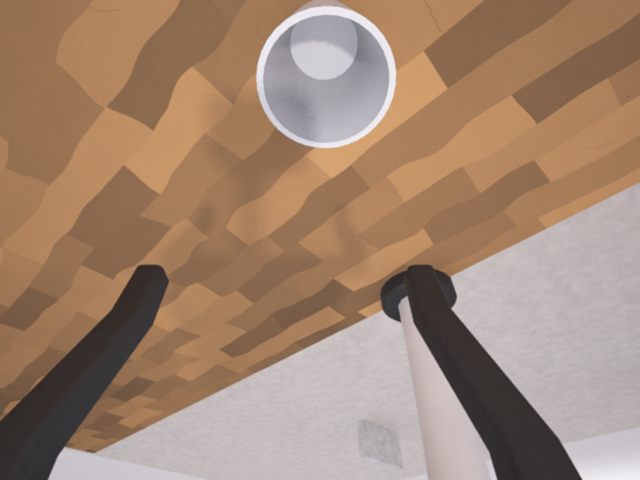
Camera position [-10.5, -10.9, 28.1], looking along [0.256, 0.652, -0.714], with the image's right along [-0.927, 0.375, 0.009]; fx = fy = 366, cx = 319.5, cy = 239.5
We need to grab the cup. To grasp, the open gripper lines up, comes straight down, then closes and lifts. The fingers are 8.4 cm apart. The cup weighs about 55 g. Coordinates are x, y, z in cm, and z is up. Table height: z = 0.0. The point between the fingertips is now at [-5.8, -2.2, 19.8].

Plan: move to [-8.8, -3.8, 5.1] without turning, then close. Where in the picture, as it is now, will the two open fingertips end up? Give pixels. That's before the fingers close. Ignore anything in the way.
[263, 53] and [406, 54]

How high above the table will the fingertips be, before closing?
5.1 cm

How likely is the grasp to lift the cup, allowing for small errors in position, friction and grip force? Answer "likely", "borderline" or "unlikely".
borderline

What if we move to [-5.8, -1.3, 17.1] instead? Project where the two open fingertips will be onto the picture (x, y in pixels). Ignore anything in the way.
[198, 238] and [399, 238]

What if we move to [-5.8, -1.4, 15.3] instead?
[206, 208] and [391, 208]

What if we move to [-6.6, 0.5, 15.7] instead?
[242, 237] and [419, 237]

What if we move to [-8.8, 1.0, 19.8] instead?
[282, 304] and [498, 304]

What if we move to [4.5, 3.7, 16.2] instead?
[105, 331] and [246, 330]

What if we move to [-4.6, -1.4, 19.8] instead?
[152, 294] and [377, 294]

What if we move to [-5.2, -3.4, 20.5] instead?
[118, 273] and [381, 273]
